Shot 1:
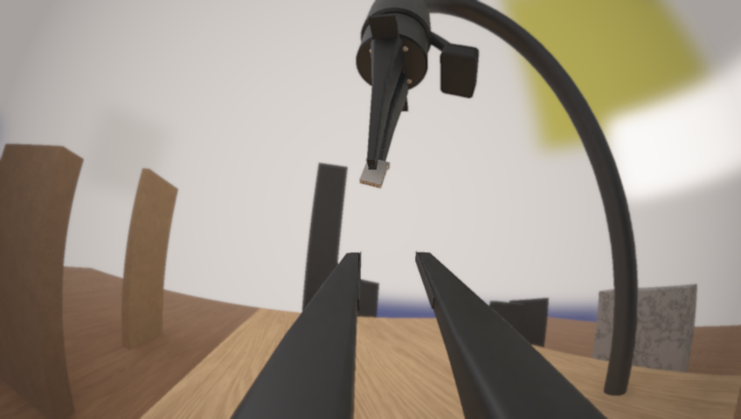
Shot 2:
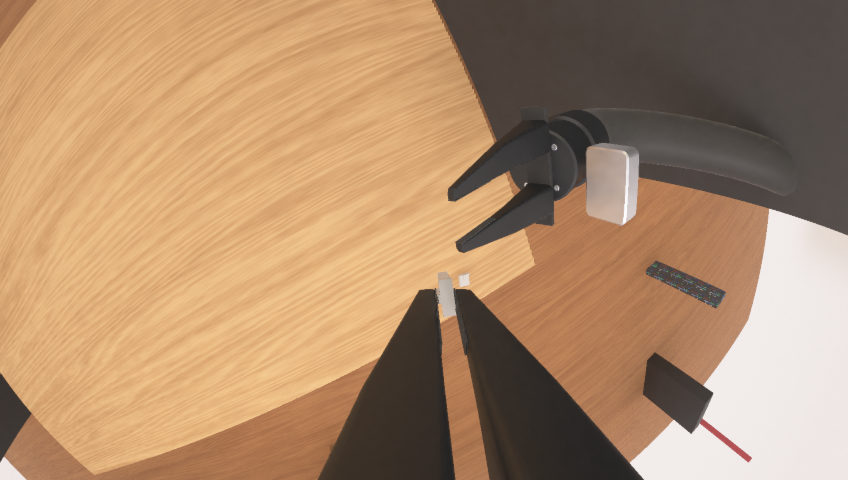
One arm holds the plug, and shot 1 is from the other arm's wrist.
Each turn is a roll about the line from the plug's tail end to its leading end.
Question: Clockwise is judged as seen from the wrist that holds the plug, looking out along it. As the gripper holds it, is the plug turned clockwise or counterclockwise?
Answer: counterclockwise
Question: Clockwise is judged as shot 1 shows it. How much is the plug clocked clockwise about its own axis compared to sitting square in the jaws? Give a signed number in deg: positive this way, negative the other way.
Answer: 9
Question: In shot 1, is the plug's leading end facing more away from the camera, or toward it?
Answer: toward
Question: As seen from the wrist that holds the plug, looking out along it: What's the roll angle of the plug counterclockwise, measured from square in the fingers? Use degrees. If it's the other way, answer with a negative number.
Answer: 9
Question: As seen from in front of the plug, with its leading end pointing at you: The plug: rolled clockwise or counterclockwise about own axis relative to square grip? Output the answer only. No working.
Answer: clockwise
